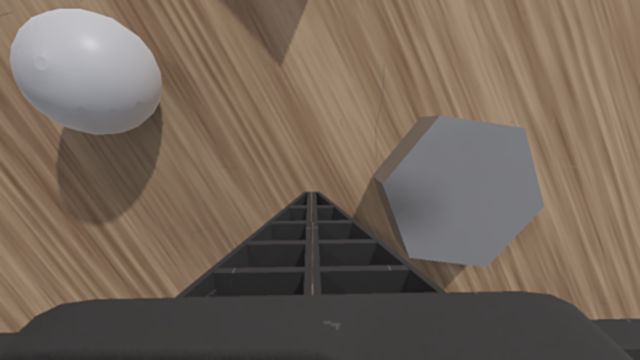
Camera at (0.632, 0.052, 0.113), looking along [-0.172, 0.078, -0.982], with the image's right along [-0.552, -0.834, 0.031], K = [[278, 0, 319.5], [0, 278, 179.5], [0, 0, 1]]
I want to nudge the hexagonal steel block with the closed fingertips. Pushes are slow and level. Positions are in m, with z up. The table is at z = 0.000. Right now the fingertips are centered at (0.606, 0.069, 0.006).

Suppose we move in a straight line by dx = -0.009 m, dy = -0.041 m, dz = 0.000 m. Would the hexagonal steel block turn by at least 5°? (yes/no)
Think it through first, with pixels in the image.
The push goes from (311, 205) to (411, 166).
In the image, it goes mostly right.
The center of mass is at (452, 190).
The push's line passes above the center of mass.
Pushing right, above the center of mass, turns it clockwise.
Answer: yes
